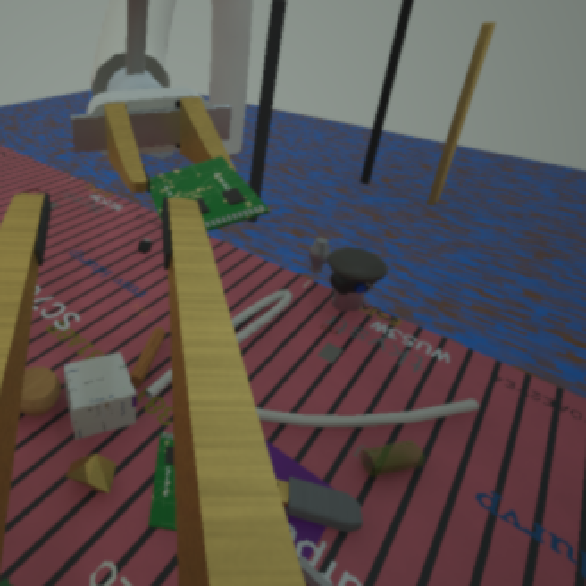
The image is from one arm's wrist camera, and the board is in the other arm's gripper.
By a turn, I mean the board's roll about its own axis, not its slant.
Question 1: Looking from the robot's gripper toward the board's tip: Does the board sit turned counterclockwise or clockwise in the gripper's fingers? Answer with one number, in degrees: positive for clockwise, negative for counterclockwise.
12
